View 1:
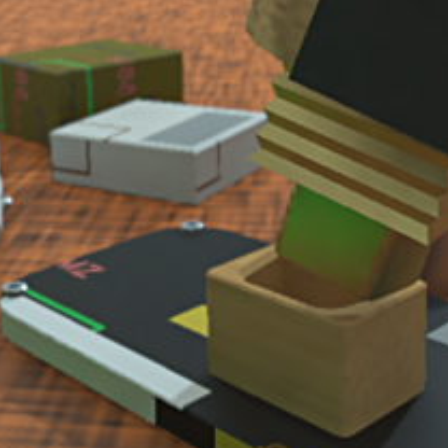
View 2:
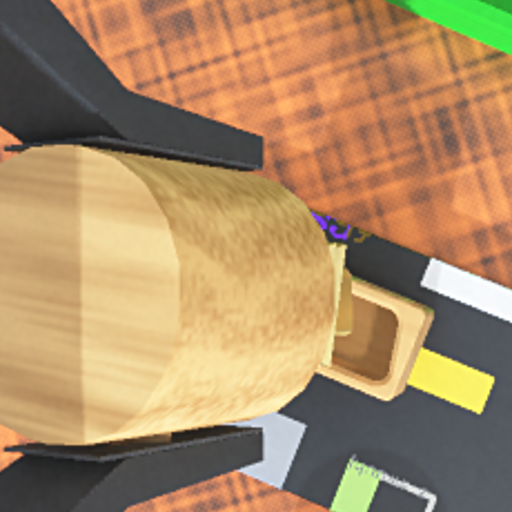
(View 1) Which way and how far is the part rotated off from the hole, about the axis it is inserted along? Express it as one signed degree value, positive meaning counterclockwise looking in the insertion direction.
+13°
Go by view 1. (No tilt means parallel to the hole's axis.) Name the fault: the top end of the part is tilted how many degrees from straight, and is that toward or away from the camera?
4 degrees toward the camera
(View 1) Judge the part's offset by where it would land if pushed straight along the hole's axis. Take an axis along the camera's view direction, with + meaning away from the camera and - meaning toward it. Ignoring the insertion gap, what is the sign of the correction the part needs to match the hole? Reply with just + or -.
+
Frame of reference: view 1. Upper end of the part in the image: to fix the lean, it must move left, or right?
left
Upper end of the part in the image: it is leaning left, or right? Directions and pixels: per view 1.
right
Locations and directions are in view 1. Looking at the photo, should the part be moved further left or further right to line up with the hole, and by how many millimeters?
Further left, 3.0 mm
